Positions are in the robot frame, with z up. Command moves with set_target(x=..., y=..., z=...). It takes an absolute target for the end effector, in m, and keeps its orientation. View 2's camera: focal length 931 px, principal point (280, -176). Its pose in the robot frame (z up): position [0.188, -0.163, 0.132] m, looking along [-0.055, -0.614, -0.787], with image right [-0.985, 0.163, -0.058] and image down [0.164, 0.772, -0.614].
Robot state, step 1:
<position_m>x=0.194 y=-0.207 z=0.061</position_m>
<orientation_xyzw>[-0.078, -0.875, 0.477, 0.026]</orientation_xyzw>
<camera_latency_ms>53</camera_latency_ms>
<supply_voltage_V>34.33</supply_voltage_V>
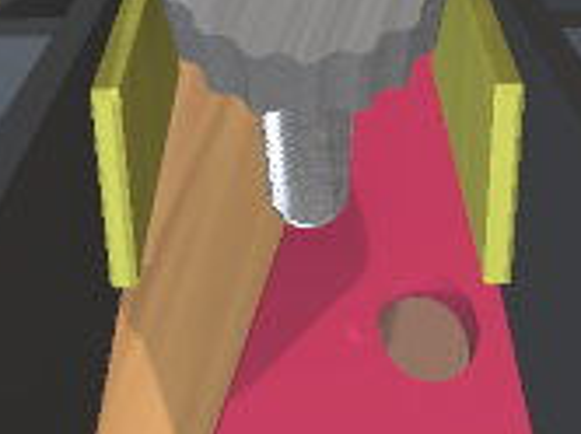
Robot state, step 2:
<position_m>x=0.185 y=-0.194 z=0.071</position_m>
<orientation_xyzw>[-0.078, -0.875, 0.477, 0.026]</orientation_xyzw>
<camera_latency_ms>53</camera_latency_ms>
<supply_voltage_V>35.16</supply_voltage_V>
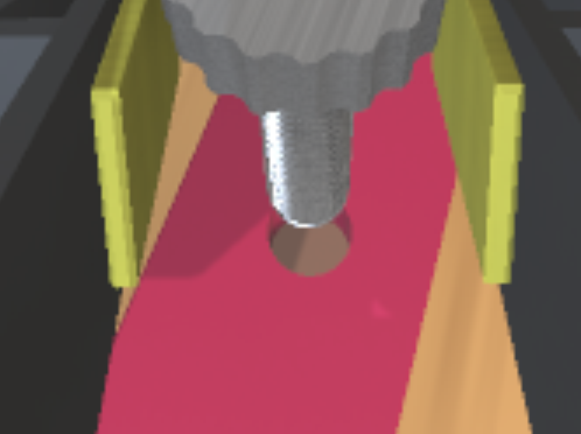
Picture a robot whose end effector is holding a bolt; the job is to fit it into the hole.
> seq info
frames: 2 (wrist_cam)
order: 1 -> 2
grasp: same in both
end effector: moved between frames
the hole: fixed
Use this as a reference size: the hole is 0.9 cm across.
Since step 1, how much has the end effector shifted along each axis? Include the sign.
x=-0.009 y=0.013 z=0.010
